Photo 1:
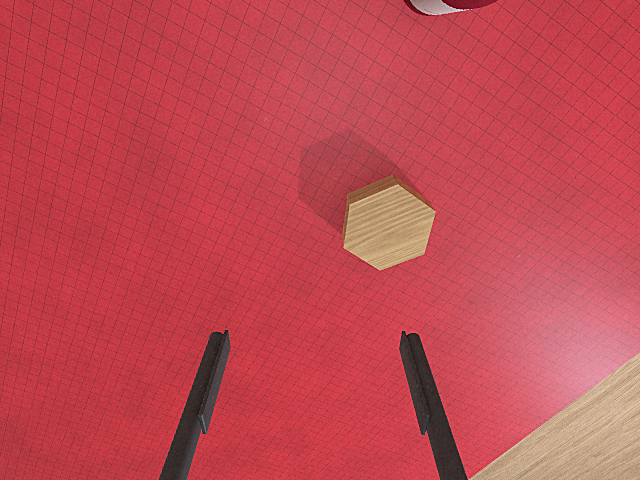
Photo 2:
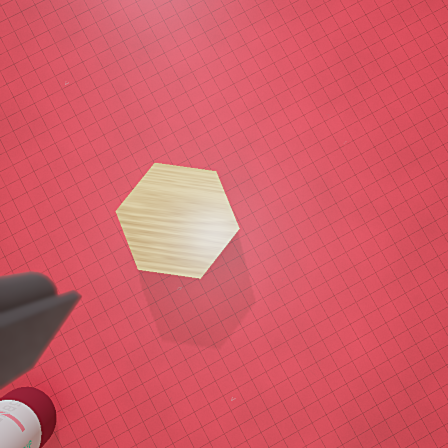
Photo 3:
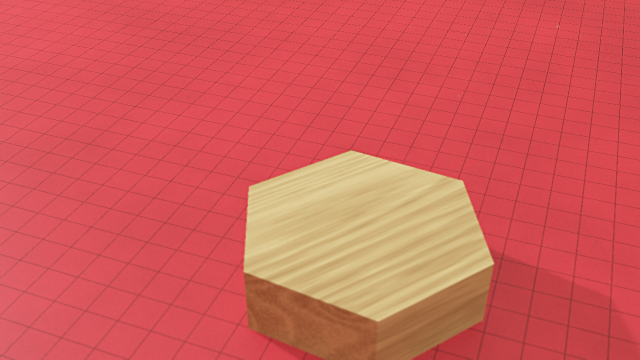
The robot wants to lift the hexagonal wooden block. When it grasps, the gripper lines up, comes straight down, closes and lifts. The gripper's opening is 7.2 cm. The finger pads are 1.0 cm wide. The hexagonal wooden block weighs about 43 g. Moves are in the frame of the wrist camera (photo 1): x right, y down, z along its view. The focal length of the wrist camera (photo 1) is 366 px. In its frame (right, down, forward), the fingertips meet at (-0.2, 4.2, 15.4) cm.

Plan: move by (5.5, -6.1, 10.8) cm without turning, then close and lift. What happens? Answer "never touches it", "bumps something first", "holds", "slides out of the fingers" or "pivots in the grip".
never touches it
